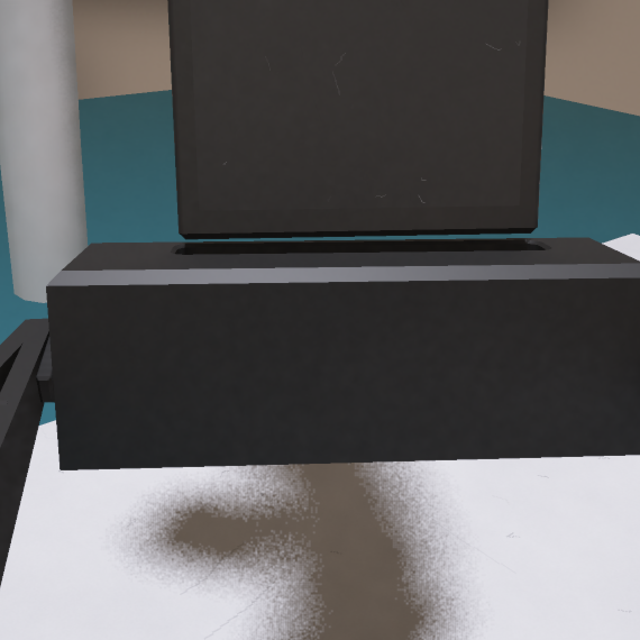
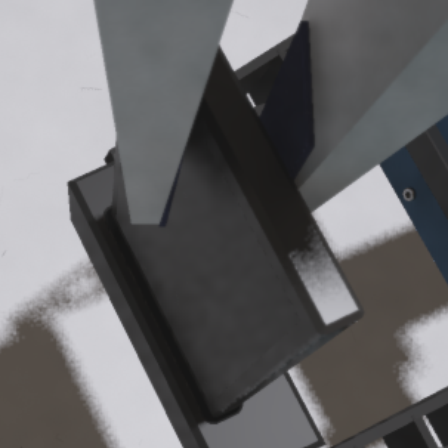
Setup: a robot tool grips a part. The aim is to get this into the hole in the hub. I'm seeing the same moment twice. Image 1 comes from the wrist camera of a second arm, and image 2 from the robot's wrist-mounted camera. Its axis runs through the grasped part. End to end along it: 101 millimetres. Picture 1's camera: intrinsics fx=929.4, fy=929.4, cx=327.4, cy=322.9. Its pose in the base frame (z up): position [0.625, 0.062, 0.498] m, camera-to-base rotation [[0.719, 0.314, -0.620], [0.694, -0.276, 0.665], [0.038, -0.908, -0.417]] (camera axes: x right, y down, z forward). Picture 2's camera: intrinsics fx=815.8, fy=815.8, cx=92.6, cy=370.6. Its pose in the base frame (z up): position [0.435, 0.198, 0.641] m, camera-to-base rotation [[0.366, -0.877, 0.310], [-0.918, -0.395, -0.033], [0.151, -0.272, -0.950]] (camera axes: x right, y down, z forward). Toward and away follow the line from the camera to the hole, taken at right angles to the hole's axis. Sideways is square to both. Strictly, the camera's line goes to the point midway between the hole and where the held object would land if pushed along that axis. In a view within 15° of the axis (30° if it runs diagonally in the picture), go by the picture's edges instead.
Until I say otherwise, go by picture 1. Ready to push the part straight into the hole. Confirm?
Yes. It's lined up and straight, so push it straight in.

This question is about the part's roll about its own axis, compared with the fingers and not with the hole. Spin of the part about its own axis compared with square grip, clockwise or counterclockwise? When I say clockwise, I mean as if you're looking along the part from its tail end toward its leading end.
counterclockwise
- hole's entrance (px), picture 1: (361, 246)
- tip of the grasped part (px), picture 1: (358, 234)
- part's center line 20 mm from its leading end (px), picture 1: (358, 116)
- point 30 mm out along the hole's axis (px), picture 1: (363, 68)
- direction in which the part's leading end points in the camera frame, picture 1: [0.01, 0.97, 0.25]
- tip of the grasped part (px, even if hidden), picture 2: (172, 308)
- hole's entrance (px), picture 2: (171, 308)
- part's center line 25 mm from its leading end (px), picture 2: (183, 281)
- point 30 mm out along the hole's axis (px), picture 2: (183, 275)
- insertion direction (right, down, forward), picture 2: [0.00, 0.17, 0.98]
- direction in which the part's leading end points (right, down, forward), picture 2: [0.00, 0.17, 0.99]
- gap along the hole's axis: 2.2 mm
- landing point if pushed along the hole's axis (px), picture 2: (172, 310)
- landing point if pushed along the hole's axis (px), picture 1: (358, 246)
